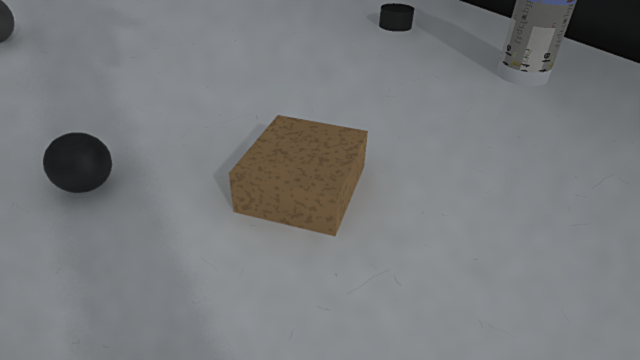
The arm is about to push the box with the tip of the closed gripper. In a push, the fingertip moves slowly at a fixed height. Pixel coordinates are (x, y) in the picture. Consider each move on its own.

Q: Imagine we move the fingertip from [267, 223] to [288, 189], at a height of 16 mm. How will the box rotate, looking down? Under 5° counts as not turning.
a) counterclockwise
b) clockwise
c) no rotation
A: c

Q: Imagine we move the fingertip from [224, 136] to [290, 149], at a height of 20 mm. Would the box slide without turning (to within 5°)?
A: No

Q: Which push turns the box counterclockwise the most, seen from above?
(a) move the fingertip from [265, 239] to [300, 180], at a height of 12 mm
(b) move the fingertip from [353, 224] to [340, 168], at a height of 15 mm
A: (b)
